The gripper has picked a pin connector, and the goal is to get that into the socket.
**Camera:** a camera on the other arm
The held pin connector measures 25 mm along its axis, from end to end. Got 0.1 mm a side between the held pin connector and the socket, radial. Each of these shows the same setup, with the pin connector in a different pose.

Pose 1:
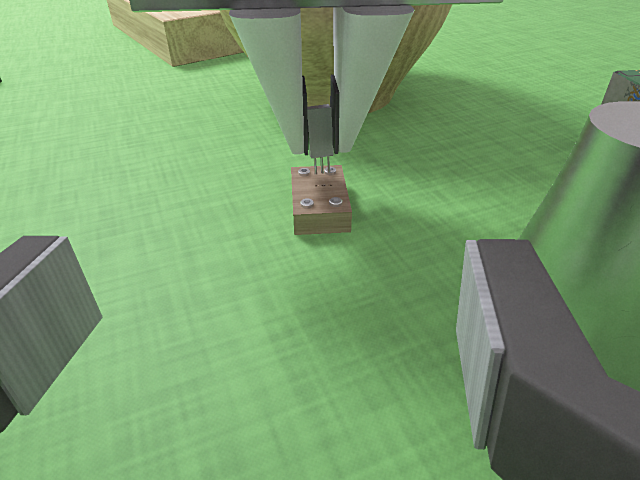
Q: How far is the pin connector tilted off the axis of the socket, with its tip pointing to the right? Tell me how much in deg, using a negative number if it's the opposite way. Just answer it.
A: 3.3

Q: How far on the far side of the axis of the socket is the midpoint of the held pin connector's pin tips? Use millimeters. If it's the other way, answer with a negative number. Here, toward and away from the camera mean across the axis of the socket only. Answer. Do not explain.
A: 5.9
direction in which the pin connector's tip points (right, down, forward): [0.06, 0.85, 0.53]

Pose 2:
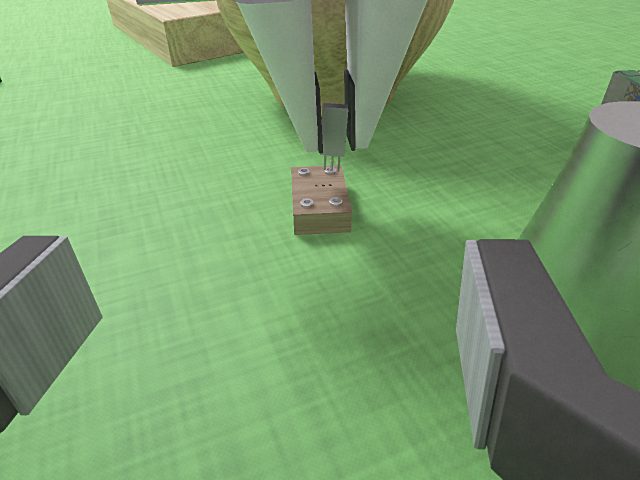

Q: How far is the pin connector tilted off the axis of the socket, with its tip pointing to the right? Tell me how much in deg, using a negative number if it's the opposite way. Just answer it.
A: -2.8

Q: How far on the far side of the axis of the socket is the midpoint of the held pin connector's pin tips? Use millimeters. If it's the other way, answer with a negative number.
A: 1.4
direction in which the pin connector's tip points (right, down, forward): [-0.04, 0.74, 0.67]

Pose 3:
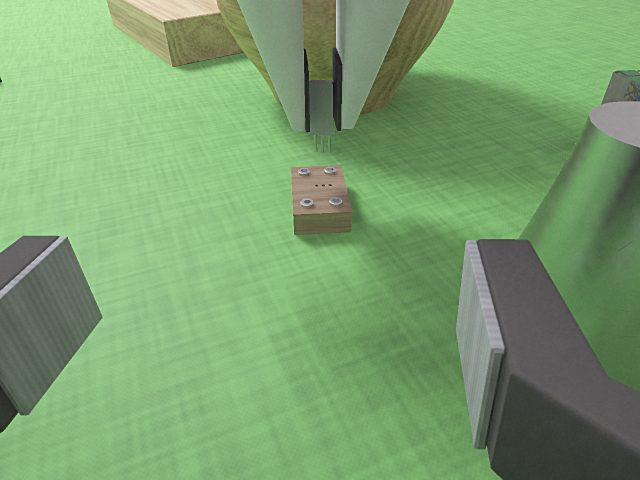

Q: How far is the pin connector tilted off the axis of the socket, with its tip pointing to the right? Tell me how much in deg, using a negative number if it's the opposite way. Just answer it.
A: 1.3

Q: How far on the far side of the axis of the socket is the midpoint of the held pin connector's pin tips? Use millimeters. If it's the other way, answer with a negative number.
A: 4.5
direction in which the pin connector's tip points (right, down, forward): [0.03, 0.83, 0.56]

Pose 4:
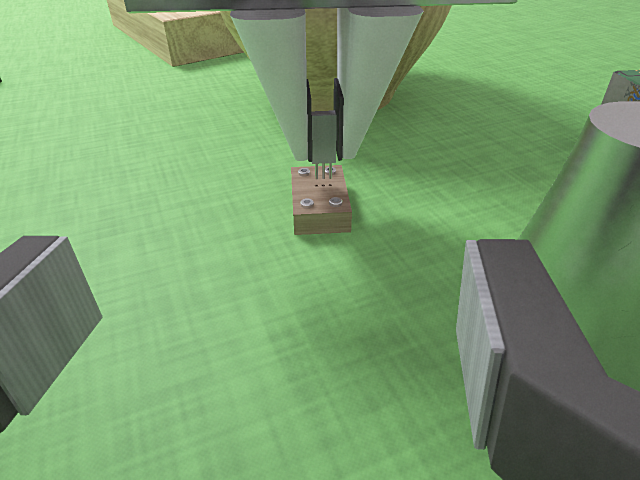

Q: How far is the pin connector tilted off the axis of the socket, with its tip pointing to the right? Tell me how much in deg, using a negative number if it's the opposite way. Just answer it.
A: 0.0

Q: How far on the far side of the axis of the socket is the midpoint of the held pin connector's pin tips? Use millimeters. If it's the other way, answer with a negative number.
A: 0.0
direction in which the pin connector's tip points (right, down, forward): [0.01, 0.79, 0.62]

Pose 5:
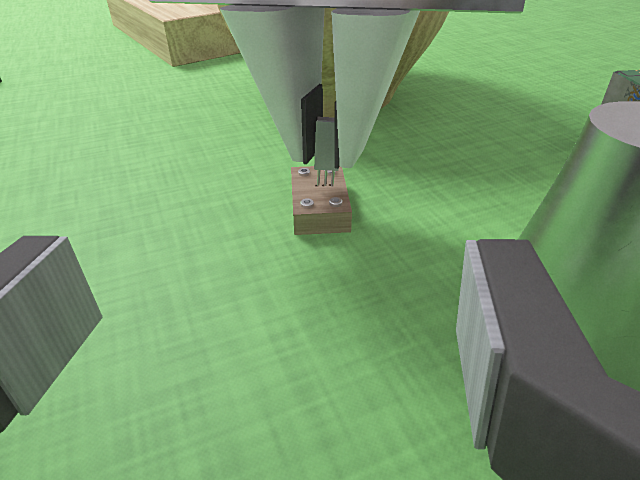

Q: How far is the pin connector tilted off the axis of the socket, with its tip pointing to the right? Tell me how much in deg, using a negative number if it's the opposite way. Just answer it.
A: -3.2

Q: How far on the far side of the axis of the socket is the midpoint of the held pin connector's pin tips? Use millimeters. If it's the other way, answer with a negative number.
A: -3.9
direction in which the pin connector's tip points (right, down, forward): [-0.05, 0.79, 0.61]

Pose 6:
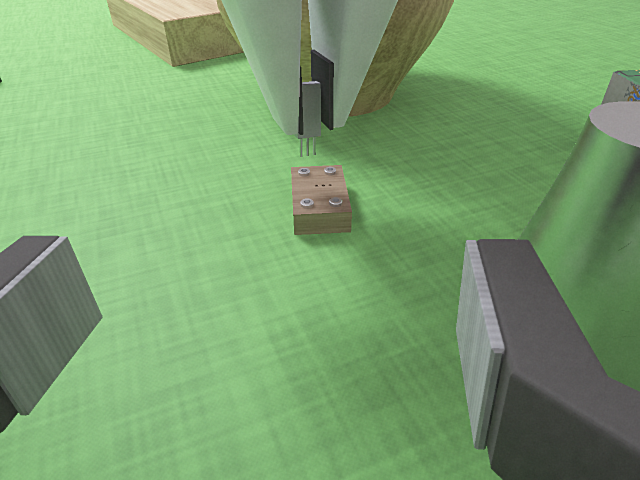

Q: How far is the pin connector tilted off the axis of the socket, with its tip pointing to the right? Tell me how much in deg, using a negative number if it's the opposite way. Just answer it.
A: -0.6

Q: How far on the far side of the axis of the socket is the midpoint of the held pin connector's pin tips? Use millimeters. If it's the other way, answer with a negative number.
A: 2.1
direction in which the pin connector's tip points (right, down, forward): [0.00, 0.86, 0.50]

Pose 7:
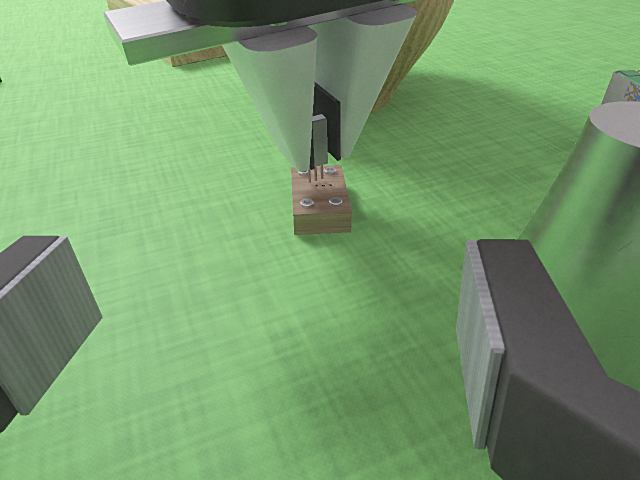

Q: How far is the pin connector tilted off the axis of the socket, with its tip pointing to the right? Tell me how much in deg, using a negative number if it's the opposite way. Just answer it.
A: 1.6

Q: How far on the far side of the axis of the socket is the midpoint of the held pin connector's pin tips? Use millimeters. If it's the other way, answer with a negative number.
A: 1.7
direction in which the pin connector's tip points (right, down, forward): [0.04, 0.73, 0.69]

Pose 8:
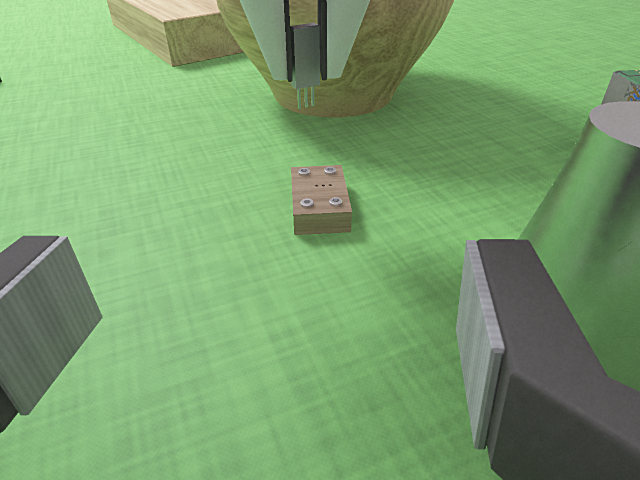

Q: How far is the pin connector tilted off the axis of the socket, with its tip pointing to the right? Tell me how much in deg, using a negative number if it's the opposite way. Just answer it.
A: 0.0

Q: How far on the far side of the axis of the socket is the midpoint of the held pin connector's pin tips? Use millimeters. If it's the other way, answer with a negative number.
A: 1.0
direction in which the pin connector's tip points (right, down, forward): [0.01, 0.79, 0.62]
